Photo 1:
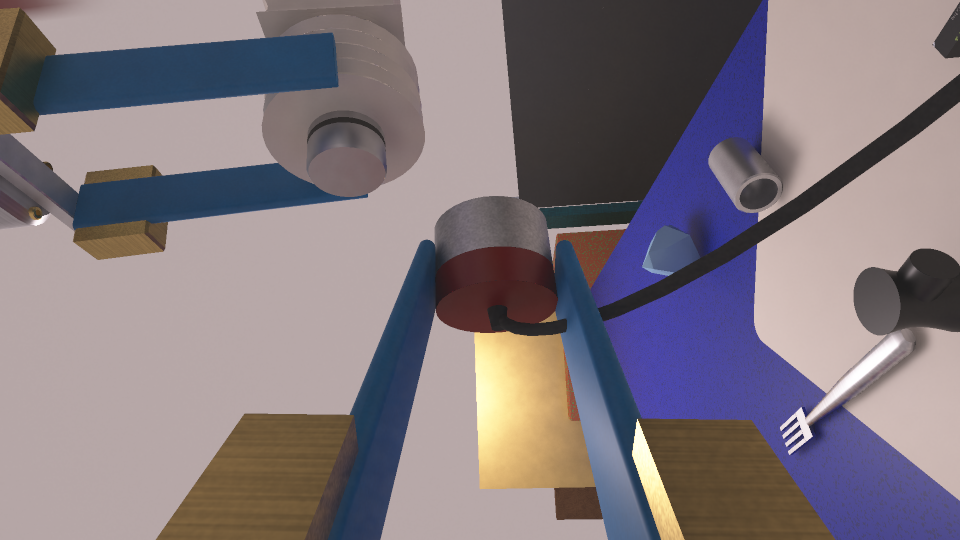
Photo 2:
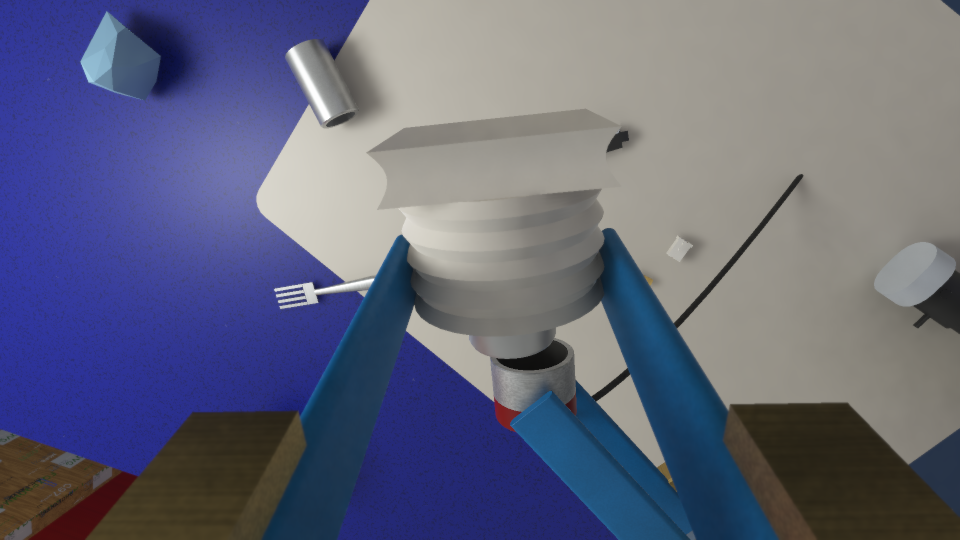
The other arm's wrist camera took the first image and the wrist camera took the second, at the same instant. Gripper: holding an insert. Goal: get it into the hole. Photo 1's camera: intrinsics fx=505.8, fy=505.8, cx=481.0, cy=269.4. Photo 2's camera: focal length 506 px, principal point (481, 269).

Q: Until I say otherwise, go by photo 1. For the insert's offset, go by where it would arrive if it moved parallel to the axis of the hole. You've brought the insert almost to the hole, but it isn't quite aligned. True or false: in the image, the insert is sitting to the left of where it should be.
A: True
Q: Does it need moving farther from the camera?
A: No.
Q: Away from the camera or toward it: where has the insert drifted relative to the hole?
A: Away from it
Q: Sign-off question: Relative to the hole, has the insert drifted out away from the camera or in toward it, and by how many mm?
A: Out away from the camera, 10.3 mm
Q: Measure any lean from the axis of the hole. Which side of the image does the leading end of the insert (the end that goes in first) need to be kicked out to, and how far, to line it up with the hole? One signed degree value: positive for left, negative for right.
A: 5°
